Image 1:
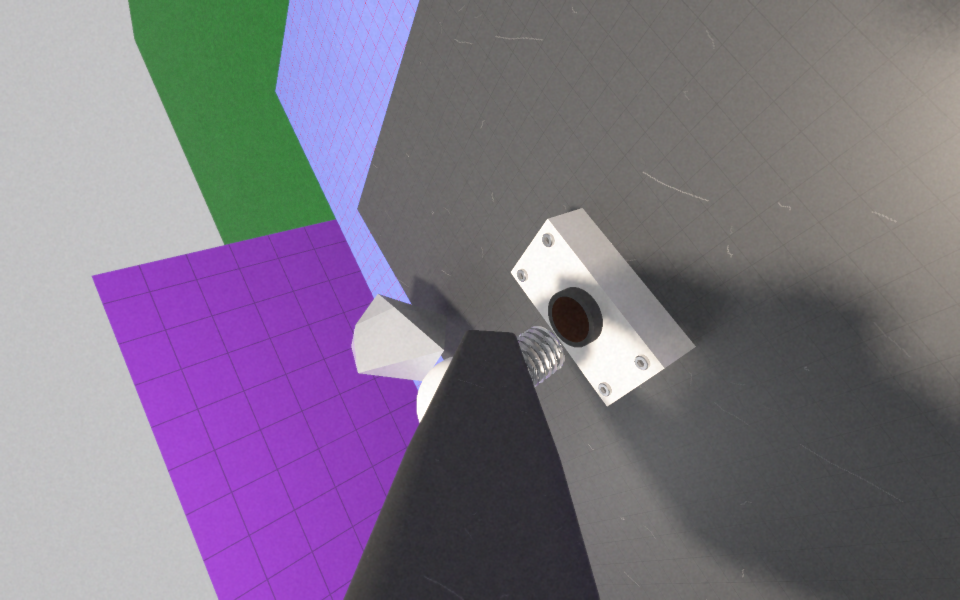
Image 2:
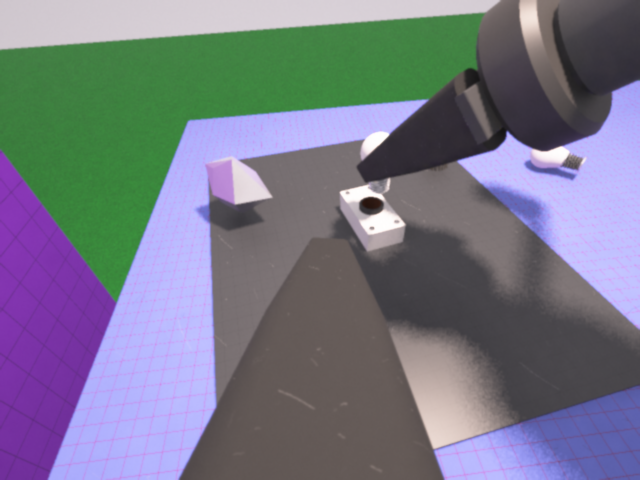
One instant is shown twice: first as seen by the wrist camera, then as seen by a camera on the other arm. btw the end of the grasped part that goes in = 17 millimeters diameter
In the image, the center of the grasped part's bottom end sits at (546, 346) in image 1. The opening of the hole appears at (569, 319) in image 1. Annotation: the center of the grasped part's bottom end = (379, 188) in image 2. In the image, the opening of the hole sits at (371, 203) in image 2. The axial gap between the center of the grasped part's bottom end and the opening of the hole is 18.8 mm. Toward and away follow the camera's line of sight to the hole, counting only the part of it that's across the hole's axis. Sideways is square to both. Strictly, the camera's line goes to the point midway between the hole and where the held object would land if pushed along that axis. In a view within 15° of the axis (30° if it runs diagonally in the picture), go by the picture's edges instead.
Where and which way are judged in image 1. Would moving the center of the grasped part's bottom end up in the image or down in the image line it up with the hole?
up
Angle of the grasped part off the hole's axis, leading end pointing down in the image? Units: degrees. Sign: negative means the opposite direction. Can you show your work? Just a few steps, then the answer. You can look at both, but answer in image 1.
Leading end at (546, 346)
10 mm back along its center line: (525, 361)
If it were straight, that would be at (525, 358)
The difference has a component of 3.3 px down in the image
At about 3.12 px/mm, that's 3.3 / 3.12 = 1.1 mm
Its rear end leans asin(1.1 / 10) = 6° that way, so its leading end points up in the image
Answer: -6
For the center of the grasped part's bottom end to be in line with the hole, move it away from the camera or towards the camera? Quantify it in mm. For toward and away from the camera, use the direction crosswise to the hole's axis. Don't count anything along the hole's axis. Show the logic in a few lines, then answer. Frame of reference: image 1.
Image 1: leading end at (546, 346), hole at (569, 319)
Image 2: leading end at (379, 188), hole at (371, 203)
Let g be the gap along the axis, d the offset away from image 1's camera, and s the offset downward in image 1
s ≈ 4.8 mm
In image 1 it looks 10.9 mm out along the axis: 0.74 g + 0.68 d - 0.01 s = 10.9
In image 2 it looks 5.3 mm across the axis (right is positive): -0.97 d + 0.26 s = 5.3
Solving: g = 18.6 mm, d = -4.2 mm
Answer: 4.2 mm away
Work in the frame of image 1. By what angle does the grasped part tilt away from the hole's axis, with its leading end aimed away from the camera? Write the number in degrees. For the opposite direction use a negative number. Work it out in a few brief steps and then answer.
If it were straight, the grasped part would be seen about 51° from end-on
It's seen about 57° from end-on
Its rear end leans 57 - 51 = 6° away from the camera, so its leading end points towards the camera
Answer: -6
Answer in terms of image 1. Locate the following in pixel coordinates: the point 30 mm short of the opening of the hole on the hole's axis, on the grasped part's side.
(509, 349)
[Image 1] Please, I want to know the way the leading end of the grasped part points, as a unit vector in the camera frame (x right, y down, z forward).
[0.75, -0.43, 0.50]
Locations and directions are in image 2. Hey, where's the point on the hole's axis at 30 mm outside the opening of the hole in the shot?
(373, 174)
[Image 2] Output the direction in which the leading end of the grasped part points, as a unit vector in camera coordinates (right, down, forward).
[0.12, 0.63, 0.77]
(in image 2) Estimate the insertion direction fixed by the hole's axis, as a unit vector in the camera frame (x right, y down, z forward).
[0.04, 0.72, 0.70]
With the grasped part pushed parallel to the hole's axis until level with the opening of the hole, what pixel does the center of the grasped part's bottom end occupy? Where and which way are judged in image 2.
(377, 206)
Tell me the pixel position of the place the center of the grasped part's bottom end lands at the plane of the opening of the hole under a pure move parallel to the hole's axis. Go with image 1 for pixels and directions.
(583, 327)
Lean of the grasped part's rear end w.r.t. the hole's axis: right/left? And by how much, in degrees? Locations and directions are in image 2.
3° left
